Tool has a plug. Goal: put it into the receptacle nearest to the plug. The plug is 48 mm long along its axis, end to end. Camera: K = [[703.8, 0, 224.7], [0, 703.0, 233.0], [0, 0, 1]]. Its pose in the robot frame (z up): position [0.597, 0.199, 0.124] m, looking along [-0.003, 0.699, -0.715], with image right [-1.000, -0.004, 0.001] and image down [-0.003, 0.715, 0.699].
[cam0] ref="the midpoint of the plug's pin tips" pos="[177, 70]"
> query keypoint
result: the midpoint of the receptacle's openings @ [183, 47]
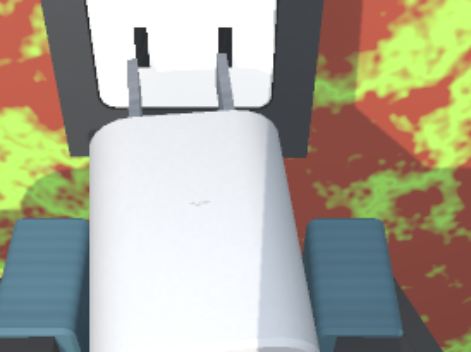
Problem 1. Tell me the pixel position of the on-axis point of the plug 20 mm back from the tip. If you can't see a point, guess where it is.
[187, 178]
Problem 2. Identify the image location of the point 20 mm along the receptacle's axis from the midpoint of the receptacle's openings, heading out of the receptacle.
[177, 125]
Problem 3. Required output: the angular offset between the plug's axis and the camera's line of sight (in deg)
43.7
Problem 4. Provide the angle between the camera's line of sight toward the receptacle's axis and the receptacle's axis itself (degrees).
29.7
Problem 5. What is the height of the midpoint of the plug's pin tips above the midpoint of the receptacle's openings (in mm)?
5.9
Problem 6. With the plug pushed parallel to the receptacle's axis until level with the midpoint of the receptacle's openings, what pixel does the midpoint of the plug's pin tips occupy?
[179, 49]
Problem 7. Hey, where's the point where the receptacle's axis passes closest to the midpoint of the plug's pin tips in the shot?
[181, 68]
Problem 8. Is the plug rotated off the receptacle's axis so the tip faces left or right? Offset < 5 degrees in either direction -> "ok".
left
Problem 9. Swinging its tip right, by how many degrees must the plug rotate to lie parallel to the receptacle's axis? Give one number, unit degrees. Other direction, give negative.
7.4
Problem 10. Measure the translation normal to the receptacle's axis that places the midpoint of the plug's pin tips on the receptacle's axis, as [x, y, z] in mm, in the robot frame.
[-0.7, -0.4, 0.0]
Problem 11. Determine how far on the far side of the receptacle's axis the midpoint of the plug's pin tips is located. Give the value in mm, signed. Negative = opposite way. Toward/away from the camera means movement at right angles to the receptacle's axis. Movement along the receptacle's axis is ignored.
0.4
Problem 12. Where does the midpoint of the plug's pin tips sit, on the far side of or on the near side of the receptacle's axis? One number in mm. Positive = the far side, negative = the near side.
0.4
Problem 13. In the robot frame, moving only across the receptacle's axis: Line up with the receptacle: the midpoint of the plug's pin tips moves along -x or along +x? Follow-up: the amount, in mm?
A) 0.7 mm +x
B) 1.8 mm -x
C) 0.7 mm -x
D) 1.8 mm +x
C
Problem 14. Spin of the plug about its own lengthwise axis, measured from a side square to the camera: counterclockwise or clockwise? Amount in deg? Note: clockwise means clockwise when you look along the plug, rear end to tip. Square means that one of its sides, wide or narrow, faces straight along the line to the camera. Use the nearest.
1.4 degrees clockwise
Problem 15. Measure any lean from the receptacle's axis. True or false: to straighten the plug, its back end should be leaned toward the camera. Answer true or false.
true
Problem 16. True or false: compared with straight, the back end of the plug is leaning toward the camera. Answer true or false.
false
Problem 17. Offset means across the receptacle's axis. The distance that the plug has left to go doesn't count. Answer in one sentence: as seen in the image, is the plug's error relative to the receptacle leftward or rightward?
Its error is leftward.
